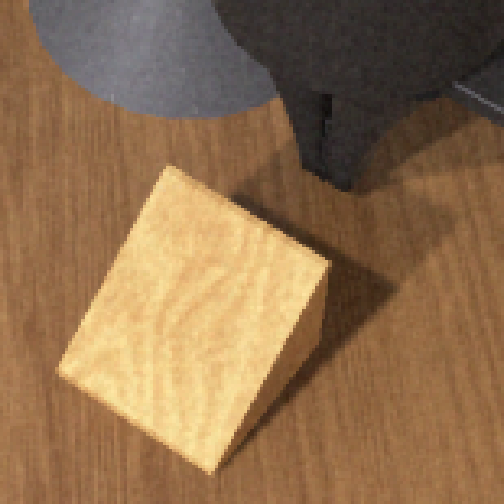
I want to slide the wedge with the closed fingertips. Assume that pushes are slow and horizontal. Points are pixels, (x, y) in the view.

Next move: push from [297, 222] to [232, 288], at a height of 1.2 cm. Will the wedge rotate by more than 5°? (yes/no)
no
